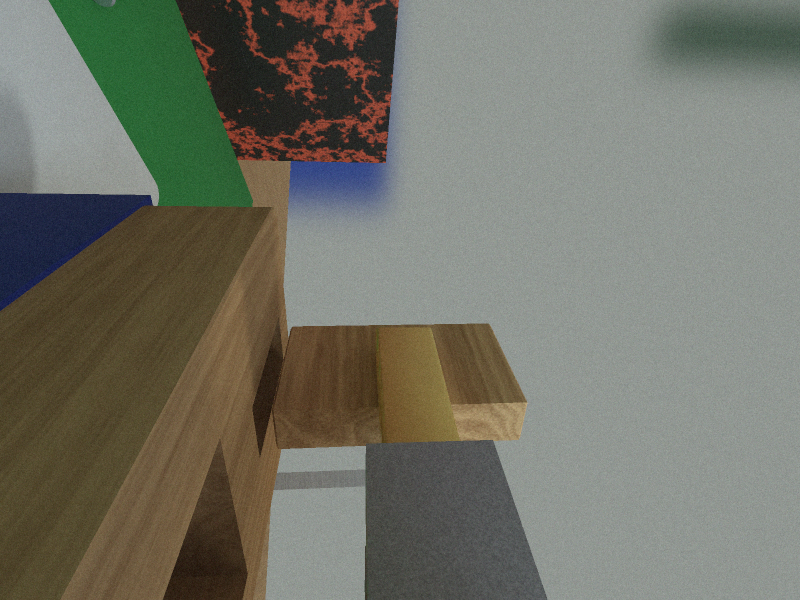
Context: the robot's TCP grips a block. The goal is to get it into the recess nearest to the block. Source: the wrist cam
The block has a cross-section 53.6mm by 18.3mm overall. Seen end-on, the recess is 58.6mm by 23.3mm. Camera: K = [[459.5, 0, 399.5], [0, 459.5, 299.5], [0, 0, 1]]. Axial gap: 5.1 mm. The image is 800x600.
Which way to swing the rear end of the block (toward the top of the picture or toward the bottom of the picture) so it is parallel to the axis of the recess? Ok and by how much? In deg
0.3° down

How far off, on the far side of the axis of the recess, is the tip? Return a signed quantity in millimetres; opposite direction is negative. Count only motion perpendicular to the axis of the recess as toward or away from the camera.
1.7

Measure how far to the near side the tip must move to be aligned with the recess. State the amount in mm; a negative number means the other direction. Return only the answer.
1.7

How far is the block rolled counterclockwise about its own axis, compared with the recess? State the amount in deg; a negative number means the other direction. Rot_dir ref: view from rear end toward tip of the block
0.0

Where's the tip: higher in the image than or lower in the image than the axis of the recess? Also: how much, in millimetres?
0.8 mm lower

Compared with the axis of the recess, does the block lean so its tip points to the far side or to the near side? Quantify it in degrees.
0.0°
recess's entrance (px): (270, 379)
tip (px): (284, 381)
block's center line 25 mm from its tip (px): (347, 379)
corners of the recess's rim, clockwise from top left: (278, 316), (283, 359), (259, 458), (252, 407)
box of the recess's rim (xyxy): [252, 316, 283, 458]
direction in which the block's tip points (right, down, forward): [-1.00, 0.01, -0.09]
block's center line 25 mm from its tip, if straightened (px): (347, 380)
